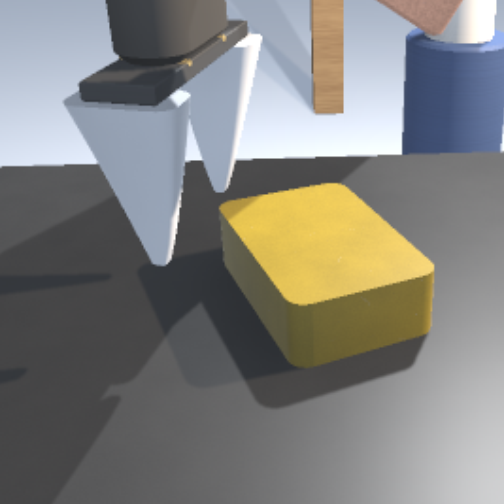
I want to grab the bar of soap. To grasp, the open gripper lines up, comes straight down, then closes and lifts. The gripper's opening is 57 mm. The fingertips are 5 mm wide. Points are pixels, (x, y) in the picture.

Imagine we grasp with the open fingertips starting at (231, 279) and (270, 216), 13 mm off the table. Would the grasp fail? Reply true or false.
true
